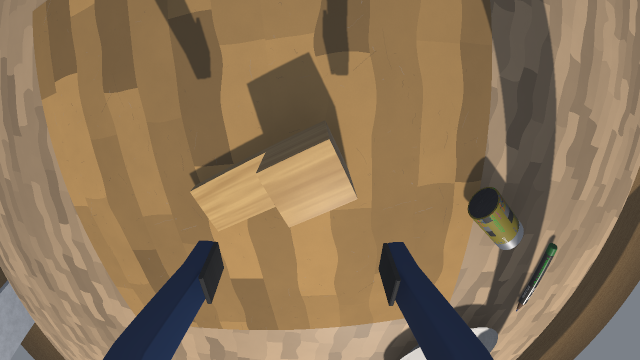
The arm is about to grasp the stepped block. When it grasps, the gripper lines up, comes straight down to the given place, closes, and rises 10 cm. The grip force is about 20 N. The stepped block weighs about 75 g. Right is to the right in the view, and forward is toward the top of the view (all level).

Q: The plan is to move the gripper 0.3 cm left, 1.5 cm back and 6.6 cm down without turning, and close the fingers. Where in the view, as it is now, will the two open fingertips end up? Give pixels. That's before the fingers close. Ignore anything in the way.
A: [245, 212] and [355, 213]

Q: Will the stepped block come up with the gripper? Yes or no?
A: No
